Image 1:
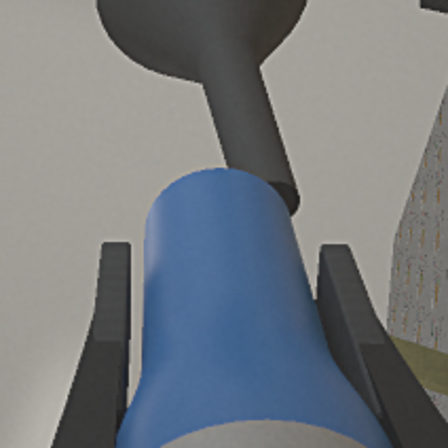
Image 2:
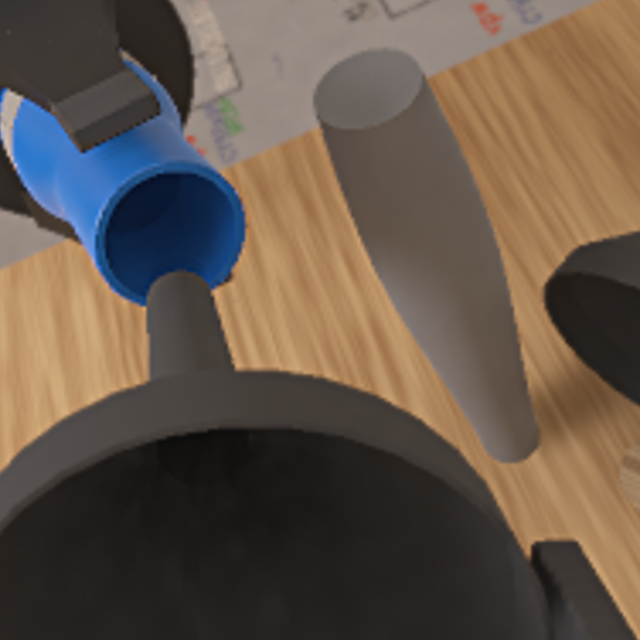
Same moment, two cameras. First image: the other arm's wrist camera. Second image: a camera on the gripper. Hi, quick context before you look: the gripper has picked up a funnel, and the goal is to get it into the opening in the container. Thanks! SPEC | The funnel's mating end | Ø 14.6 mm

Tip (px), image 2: (180, 301)
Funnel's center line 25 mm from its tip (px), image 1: (244, 121)
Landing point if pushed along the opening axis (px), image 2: (174, 293)
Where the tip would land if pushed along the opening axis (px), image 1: (273, 215)
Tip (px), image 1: (270, 204)
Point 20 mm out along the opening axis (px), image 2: (206, 282)
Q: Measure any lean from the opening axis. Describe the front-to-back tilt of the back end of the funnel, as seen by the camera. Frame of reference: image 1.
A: Leaning toward the camera
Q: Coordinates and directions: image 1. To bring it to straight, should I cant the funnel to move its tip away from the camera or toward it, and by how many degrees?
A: Tip toward the camera, 13°
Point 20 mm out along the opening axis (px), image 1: (210, 175)
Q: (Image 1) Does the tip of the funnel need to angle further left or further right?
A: Further left
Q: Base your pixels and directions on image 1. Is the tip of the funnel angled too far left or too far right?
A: Too far right
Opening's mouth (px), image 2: (171, 236)
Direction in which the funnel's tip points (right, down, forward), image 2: [0.00, -0.33, 0.94]
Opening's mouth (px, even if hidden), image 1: (217, 232)
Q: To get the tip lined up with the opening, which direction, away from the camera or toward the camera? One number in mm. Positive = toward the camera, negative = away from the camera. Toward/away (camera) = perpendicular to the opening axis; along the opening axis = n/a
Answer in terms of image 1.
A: -1.5
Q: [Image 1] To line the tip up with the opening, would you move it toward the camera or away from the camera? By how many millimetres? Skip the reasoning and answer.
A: 1.5 mm away
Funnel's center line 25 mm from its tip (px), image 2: (190, 369)
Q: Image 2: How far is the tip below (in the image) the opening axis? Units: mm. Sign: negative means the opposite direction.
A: +10.8
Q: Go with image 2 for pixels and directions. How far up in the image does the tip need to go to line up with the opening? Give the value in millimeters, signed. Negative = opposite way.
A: +10.8
